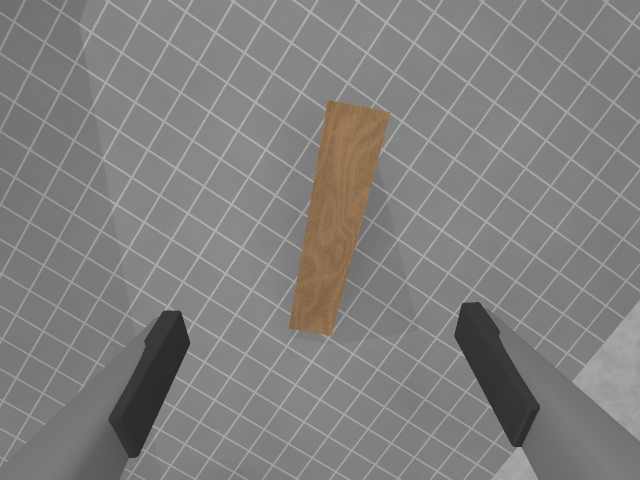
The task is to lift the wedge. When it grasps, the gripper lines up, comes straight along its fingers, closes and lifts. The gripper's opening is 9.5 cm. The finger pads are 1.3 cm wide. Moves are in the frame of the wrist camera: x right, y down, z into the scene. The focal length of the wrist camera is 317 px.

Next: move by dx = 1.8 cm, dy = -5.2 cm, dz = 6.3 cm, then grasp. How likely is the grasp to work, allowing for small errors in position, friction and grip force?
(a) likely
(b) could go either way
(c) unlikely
a

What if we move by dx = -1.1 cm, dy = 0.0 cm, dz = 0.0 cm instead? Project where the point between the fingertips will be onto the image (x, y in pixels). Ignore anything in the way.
(290, 323)

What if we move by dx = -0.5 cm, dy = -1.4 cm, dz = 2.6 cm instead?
(309, 275)

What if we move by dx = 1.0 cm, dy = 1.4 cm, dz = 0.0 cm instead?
(350, 363)

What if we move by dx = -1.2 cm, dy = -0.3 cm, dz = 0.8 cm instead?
(290, 309)
